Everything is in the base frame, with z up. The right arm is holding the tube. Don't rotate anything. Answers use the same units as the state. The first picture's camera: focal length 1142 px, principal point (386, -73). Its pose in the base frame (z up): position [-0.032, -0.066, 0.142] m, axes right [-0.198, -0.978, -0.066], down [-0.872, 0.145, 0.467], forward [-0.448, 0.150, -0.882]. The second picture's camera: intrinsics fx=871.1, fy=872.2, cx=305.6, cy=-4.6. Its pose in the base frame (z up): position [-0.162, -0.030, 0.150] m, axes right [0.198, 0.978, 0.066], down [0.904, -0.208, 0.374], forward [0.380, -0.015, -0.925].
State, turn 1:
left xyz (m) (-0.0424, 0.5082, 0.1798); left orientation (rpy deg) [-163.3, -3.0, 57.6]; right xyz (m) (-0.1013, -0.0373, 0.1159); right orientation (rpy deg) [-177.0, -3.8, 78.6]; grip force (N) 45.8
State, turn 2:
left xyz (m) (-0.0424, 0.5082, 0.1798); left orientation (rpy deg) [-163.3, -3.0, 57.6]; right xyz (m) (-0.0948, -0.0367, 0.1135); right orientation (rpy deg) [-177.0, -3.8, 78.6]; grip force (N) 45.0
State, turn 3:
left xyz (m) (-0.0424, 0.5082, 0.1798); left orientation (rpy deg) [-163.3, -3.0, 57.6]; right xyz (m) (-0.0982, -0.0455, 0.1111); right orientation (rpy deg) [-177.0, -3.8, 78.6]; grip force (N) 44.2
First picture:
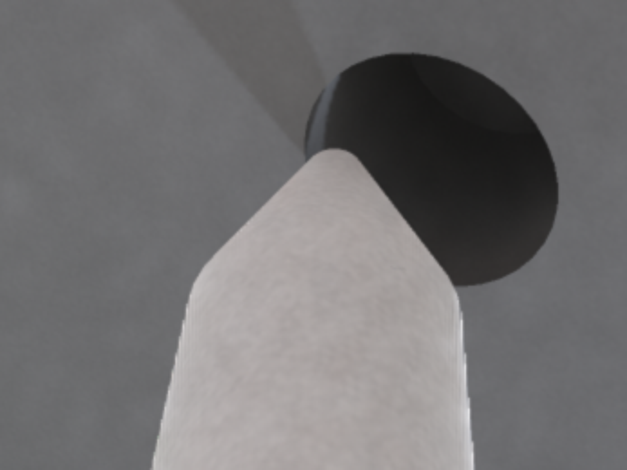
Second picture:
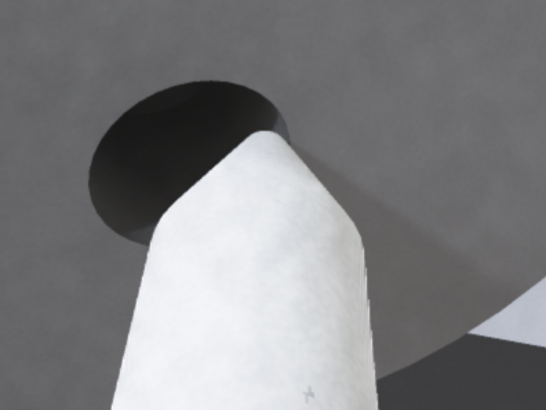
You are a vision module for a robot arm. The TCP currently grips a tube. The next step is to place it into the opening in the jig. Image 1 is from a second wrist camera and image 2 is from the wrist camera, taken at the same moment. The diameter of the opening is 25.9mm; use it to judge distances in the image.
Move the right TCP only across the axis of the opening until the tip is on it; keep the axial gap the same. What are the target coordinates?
(-0.0984, -0.0545, 0.1135)

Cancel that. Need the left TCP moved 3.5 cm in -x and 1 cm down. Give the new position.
(-0.0774, 0.5082, 0.1698)
